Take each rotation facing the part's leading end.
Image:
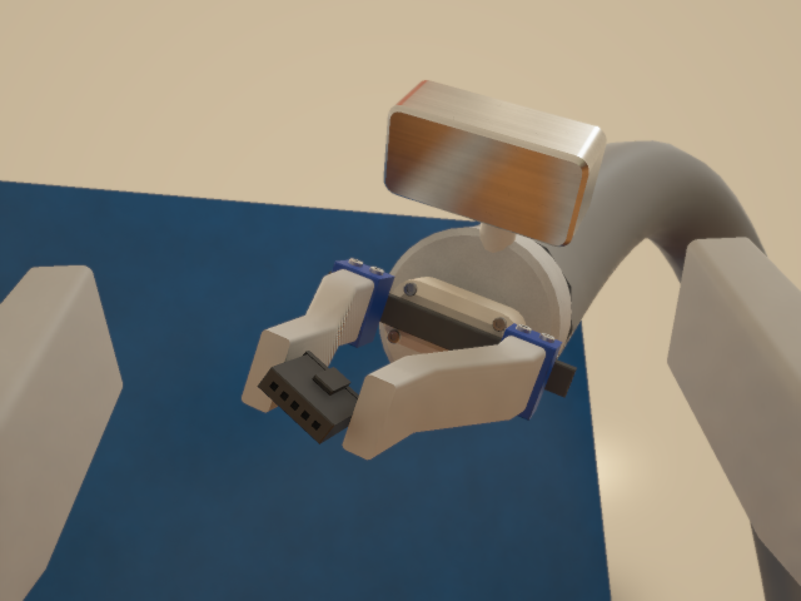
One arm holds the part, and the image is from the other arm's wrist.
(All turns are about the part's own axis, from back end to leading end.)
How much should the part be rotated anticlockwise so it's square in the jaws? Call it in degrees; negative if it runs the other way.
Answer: 19
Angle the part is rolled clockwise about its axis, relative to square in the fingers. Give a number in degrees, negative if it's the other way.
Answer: 19
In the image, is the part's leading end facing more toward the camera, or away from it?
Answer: Toward
